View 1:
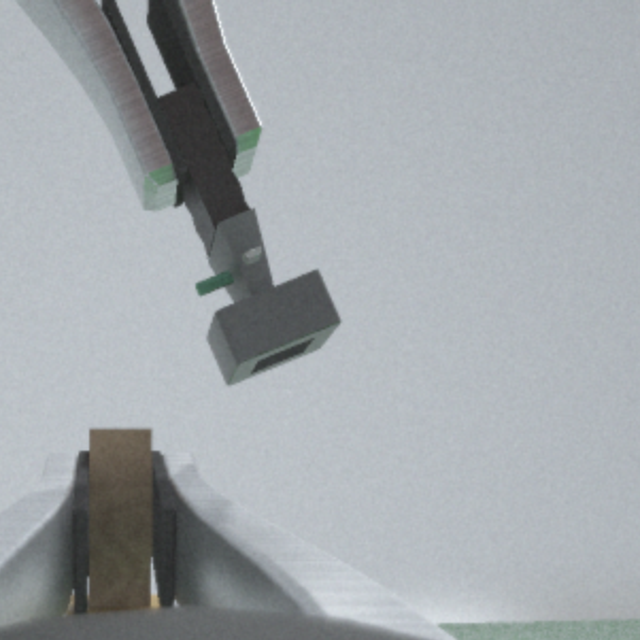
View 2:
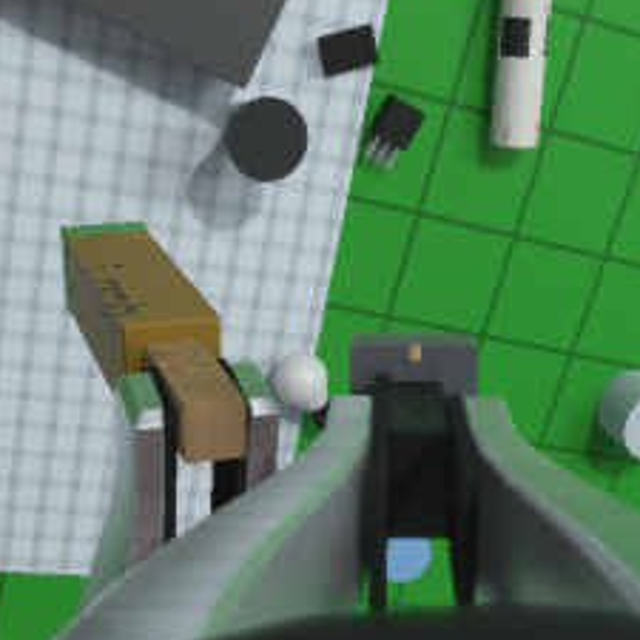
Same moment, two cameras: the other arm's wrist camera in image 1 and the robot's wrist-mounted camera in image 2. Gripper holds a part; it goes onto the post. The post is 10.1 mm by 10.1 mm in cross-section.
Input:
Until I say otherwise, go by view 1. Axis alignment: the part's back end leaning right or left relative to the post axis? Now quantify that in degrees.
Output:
23° left

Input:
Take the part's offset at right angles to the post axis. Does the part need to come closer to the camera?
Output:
Yes.

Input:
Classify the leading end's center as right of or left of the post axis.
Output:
right

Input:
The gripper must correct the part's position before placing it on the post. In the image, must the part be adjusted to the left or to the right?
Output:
To the left

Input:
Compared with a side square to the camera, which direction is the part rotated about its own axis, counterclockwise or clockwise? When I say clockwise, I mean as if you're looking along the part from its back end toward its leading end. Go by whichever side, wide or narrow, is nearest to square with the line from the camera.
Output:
counterclockwise

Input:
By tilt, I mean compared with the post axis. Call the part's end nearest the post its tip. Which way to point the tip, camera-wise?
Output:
Away from the camera.

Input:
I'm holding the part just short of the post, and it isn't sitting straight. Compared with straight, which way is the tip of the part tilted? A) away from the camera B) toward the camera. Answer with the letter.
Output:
B
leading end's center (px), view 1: x=281, y=356
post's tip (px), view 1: x=119, y=429
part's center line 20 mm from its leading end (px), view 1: x=236, y=253
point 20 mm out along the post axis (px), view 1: x=119, y=308
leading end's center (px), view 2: x=412, y=393
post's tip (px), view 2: x=215, y=431
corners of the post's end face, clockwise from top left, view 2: x=182, y=405, x=245, y=398, x=246, y=456, x=185, y=464
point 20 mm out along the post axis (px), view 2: x=250, y=483
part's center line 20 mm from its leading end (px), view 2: x=414, y=425
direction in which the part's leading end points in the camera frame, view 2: [0.03, -0.28, 0.96]
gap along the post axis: 12.7 mm
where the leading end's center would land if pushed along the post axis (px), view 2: x=382, y=365
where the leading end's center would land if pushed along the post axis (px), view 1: x=280, y=429

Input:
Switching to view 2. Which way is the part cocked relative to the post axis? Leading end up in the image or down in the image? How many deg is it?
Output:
9° down

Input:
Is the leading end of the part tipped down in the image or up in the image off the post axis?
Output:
down
